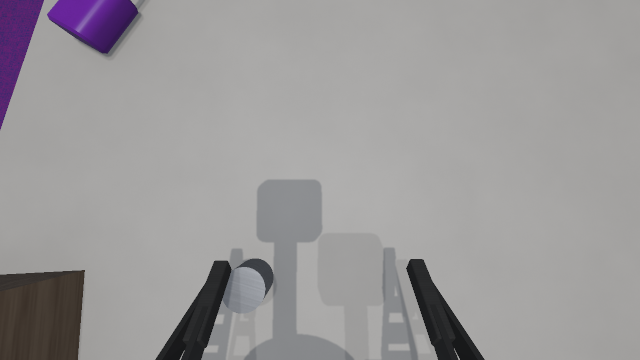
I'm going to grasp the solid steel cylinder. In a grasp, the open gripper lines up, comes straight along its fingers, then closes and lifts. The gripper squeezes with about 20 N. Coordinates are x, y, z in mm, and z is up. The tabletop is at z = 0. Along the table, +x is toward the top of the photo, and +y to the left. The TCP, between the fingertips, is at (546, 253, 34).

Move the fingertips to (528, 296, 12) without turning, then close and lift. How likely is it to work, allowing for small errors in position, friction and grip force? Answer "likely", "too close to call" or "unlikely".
likely

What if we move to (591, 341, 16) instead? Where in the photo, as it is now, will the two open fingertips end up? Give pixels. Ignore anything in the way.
(105, 183) and (253, 183)

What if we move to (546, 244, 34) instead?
(247, 264) and (423, 263)

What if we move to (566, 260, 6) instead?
(237, 223) and (378, 222)

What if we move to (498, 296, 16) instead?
(162, 344) and (325, 342)

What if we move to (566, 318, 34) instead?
(112, 225) and (286, 223)
